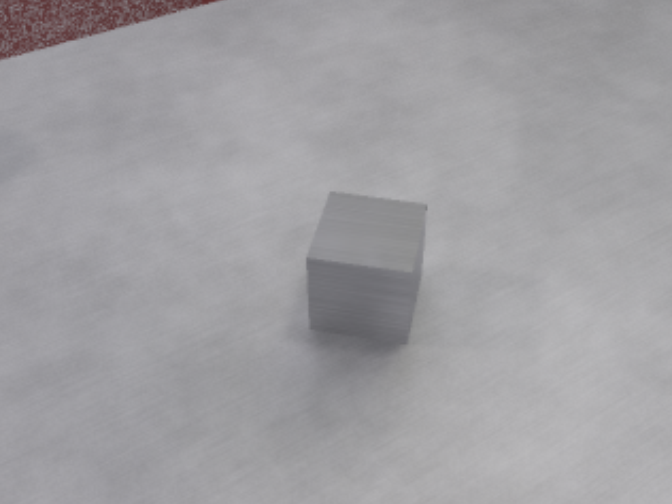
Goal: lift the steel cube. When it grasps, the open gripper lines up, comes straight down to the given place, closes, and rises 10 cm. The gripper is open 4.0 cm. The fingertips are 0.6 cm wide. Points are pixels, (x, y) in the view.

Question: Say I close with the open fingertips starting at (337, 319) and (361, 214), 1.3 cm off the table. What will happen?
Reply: It's held firmly, and lifts cleanly.
